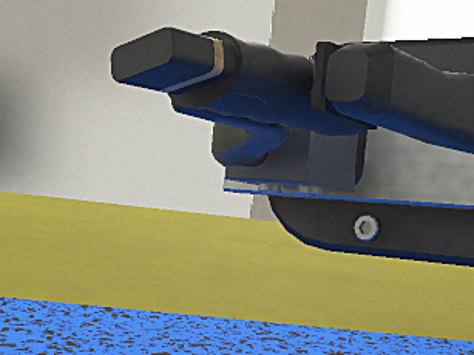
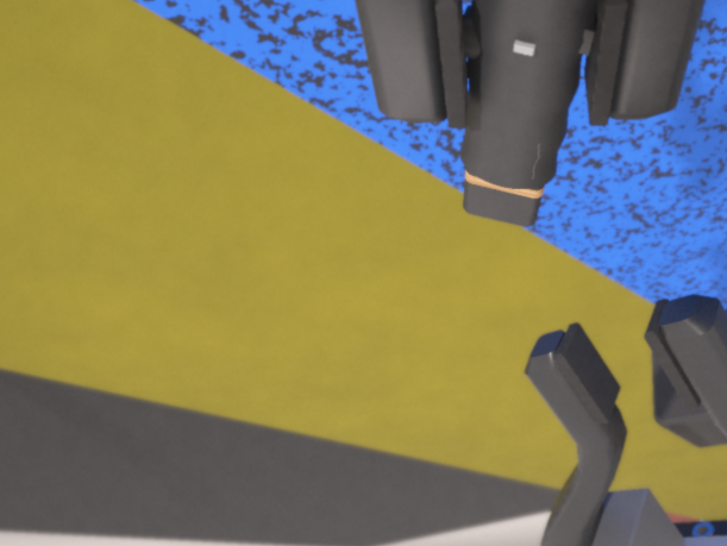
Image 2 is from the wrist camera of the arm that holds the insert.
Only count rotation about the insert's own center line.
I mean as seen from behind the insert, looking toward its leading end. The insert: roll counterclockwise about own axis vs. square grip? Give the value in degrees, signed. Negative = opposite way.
-12
